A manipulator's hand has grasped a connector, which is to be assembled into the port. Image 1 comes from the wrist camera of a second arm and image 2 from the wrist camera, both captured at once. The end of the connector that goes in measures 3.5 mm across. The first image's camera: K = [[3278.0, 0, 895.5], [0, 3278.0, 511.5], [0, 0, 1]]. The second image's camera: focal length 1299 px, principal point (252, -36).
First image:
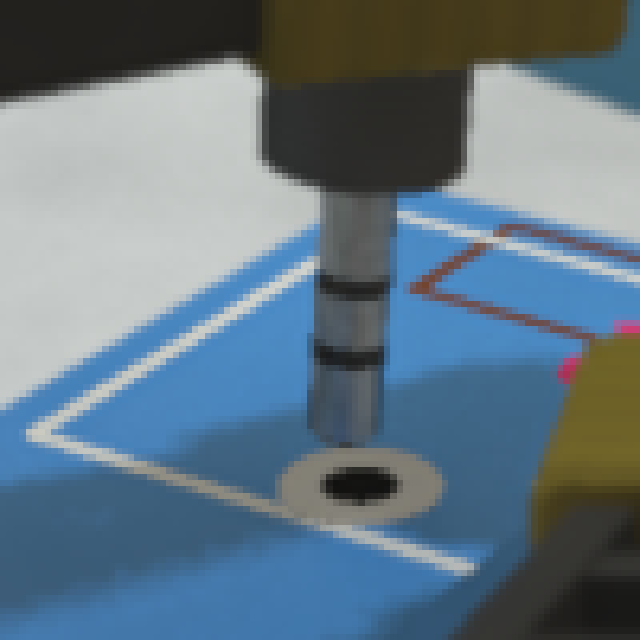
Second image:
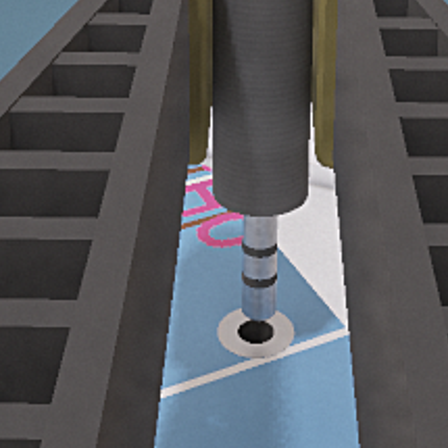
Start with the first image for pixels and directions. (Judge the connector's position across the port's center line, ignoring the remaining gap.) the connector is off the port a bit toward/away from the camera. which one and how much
toward, 0.7 mm
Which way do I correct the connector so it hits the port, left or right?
right
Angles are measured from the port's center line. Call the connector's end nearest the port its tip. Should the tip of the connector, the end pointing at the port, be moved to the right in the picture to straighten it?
Yes
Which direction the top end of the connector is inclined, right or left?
It is inclined to the right.
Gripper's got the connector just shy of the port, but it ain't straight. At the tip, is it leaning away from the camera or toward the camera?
Toward
